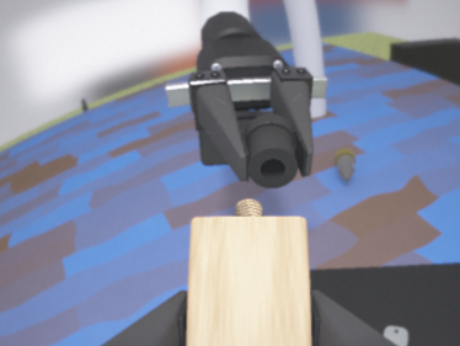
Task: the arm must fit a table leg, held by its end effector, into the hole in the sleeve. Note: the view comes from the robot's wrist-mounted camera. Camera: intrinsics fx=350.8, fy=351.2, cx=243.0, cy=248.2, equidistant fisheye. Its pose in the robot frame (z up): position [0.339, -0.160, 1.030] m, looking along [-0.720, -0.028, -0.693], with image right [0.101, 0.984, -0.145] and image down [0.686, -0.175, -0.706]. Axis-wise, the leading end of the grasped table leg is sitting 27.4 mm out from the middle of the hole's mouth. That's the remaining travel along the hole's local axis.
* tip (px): x=248, y=207
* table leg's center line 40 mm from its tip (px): x=248, y=335
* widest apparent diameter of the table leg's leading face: 25 px
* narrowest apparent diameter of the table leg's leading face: 17 px
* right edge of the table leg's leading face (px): x=261, y=207
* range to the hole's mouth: 13.0 cm
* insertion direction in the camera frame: [0.00, -0.75, 0.66]
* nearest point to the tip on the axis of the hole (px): x=278, y=220
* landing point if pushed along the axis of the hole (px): x=248, y=157
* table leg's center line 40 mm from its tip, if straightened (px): x=250, y=327

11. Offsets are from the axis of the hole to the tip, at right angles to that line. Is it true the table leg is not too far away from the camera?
Yes

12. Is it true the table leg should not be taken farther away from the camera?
No

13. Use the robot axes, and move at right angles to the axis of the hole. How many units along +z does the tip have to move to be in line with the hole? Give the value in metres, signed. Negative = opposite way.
-0.0065

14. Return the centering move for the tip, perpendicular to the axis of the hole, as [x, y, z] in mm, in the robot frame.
[0.5, 8.3, -6.5]

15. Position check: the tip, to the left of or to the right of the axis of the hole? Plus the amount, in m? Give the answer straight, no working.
left, 0.0087 m

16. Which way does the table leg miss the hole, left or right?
left

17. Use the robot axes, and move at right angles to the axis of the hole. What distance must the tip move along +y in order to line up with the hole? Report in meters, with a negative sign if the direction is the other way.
+0.0083

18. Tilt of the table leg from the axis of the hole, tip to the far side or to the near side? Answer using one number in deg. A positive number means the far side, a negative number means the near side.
-6.4

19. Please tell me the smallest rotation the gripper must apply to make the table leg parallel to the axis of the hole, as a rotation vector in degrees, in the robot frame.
[-1, -6, 1]

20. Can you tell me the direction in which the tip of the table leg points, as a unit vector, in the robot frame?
[-0.98, 0.13, 0.18]
